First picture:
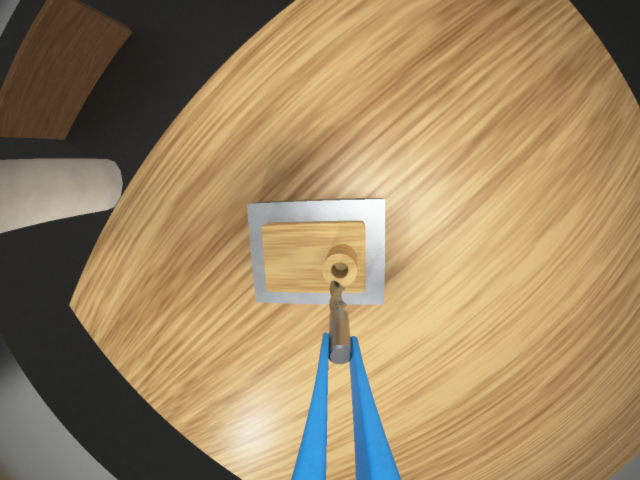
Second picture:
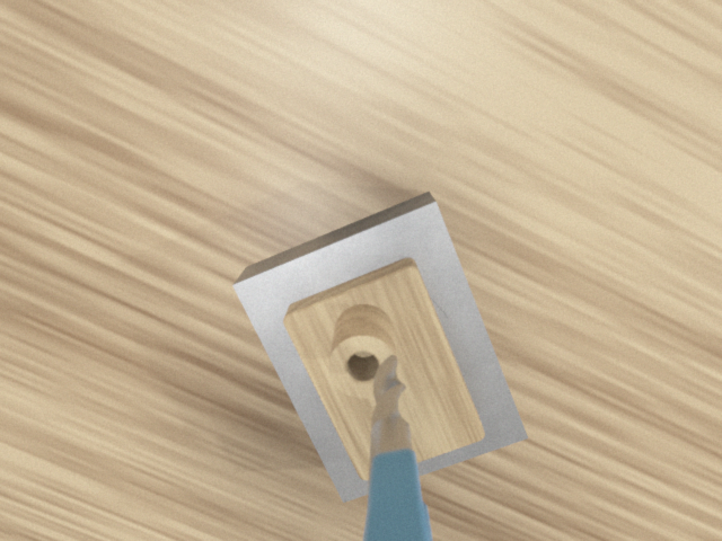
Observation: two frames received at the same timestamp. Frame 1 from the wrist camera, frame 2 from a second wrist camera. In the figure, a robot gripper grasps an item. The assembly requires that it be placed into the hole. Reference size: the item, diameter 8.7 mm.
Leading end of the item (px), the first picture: [337, 285]
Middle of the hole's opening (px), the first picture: [339, 270]
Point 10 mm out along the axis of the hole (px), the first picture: [338, 276]
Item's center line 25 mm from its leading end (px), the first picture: [338, 303]
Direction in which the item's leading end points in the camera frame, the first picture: [0.04, -0.20, 0.98]
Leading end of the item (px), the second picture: [389, 368]
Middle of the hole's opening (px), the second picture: [363, 367]
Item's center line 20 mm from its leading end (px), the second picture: [389, 397]
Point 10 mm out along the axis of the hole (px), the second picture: [362, 383]
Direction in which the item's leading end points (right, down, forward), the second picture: [0.04, -0.20, 0.98]
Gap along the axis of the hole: 4.3 mm
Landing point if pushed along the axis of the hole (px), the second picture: [388, 362]
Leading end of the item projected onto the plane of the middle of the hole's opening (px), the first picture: [337, 283]
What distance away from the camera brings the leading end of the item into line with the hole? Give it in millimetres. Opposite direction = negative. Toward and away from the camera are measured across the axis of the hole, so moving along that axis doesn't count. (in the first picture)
-7.8
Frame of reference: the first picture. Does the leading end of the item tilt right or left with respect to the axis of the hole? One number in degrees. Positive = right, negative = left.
-5
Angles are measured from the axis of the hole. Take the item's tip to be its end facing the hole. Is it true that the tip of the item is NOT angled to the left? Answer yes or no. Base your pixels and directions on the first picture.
no
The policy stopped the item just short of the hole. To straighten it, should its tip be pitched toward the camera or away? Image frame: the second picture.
Its tip should be pitched toward the camera.
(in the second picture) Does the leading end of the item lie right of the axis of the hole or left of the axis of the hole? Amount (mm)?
7.6 mm right
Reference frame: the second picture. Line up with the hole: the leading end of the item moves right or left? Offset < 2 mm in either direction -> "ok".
Left
